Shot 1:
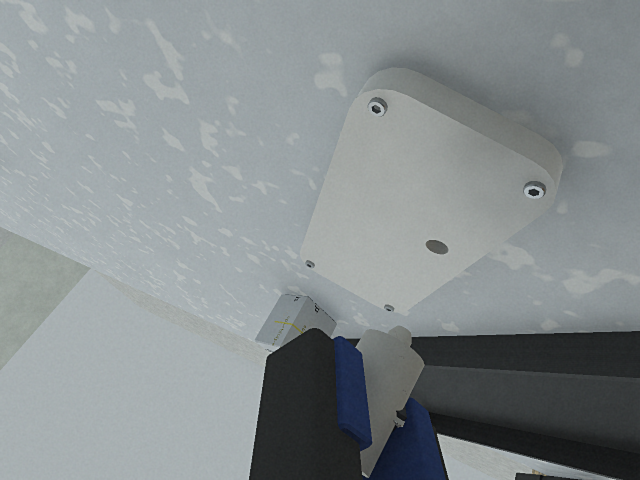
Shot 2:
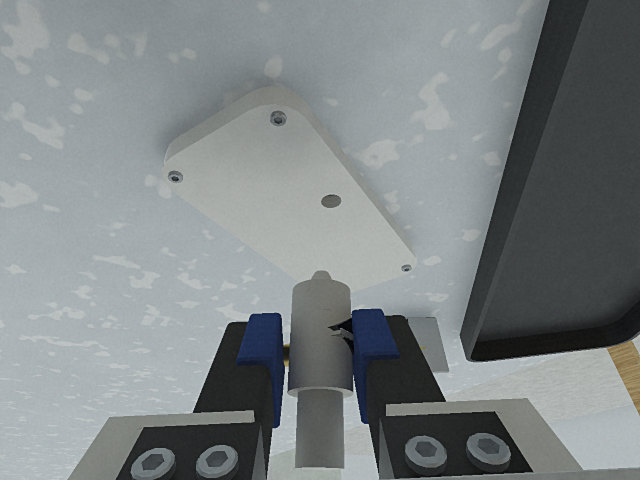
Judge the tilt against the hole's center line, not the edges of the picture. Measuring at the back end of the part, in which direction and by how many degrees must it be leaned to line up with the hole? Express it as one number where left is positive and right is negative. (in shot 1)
-5.8°
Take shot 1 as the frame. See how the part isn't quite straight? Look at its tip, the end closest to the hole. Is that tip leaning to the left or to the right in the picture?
Right
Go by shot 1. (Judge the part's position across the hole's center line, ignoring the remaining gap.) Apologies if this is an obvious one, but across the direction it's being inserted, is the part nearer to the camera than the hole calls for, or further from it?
nearer
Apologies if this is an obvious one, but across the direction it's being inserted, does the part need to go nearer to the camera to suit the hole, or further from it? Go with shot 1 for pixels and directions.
further
